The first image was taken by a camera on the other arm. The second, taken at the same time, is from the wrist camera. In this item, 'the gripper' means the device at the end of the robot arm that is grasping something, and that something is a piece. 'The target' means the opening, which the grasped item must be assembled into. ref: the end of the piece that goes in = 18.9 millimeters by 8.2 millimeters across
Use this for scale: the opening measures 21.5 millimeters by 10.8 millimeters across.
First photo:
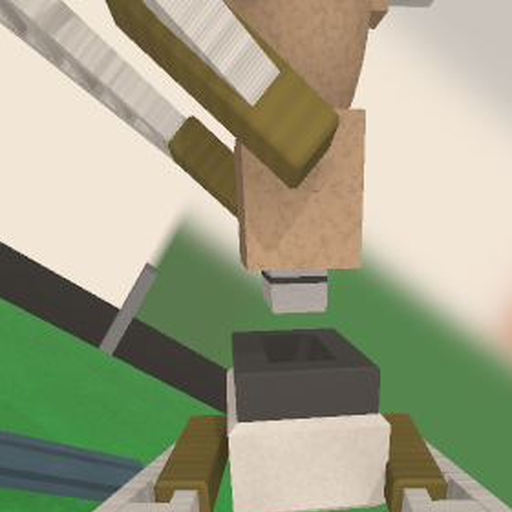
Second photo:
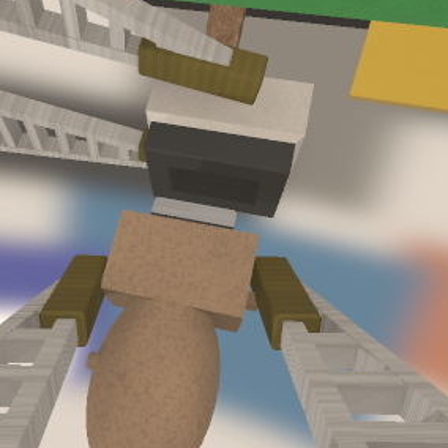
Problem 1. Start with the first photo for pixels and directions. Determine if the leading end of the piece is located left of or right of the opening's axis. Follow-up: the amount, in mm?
Left, 0.3 mm
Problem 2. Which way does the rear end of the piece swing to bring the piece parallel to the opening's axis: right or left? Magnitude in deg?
0°
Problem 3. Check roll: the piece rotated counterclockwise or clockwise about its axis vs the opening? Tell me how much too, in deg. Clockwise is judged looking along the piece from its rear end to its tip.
0°
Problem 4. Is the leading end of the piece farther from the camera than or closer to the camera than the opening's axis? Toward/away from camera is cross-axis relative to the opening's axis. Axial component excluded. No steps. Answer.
Closer
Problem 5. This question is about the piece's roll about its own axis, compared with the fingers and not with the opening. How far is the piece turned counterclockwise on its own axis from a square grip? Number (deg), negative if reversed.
+3
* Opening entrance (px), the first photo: (294, 346)
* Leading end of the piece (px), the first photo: (291, 304)
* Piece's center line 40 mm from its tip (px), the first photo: (285, 2)
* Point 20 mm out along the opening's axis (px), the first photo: (291, 223)
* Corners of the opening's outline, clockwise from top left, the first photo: (259, 335), (313, 333), (337, 359), (268, 363)
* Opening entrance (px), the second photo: (213, 186)
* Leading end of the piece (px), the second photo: (196, 211)
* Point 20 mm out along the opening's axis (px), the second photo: (194, 262)
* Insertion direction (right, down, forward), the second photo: [0.24, -0.93, 0.29]
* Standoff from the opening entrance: 7.6 mm
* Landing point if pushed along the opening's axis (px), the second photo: (202, 183)
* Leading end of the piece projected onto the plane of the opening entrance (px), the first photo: (292, 349)
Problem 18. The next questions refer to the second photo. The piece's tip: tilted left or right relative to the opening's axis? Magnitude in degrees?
0°
